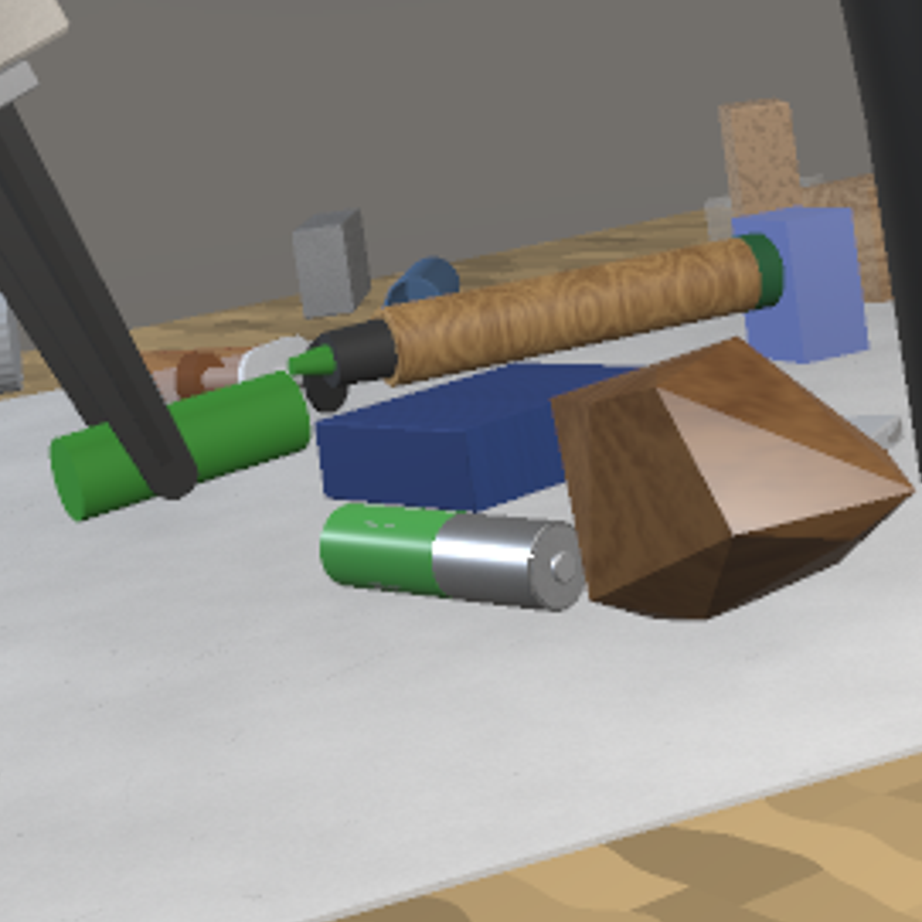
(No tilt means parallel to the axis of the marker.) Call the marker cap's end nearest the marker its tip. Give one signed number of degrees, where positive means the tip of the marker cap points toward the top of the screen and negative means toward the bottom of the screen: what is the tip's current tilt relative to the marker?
5
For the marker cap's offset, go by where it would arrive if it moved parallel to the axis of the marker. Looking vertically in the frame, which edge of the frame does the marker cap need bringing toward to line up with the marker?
The top edge
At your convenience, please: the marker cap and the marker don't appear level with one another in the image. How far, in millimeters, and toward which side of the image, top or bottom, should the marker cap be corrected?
Toward the top, 9 mm
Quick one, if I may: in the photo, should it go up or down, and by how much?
Up, 9 mm
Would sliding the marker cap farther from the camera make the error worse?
No
